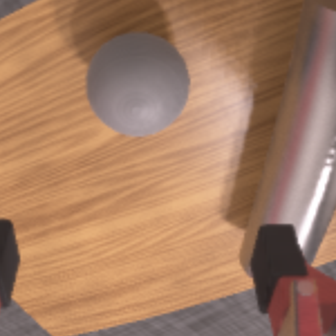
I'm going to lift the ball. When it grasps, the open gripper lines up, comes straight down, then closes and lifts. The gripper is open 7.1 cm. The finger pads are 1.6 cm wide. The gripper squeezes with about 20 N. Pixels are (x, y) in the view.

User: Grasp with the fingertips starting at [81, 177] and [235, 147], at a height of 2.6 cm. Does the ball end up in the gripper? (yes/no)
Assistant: no
